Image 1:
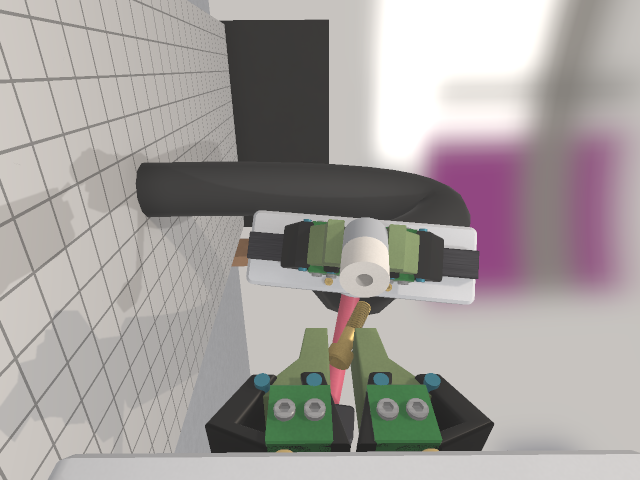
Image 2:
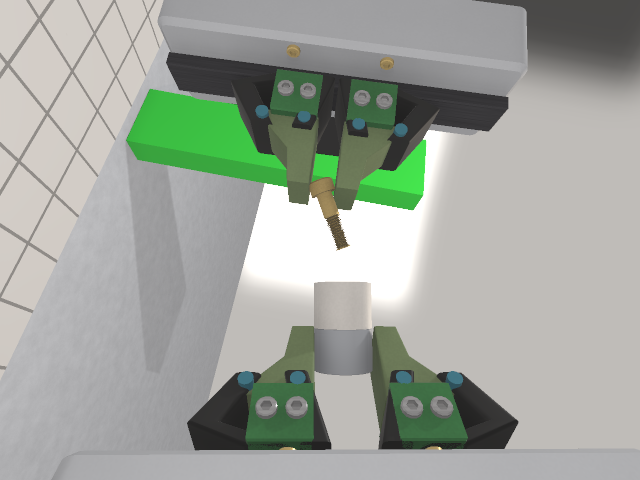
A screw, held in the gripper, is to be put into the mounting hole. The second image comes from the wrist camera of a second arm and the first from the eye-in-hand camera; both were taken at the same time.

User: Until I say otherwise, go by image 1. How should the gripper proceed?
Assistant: Swing the screw's tail end 20° right and 6° closer to the camera, pivoting on its leading end. Move the screw 0.14 cm closer to the camera. Then guide it straight in.
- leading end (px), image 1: [364, 305]
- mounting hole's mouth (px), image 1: [364, 280]
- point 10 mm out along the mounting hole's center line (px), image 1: [363, 298]
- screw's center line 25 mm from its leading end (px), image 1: [338, 359]
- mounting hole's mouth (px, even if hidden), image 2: [342, 283]
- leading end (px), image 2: [343, 248]
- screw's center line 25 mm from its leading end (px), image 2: [320, 184]
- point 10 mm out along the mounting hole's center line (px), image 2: [342, 256]
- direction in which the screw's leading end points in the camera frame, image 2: [0.33, 0.94, -0.02]
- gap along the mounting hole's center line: 1.27 cm
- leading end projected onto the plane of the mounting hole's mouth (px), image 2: [343, 282]
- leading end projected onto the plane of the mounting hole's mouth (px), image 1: [364, 282]
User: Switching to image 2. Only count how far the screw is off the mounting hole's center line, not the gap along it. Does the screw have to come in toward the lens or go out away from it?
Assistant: out
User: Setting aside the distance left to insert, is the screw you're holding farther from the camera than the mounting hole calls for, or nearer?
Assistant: Nearer
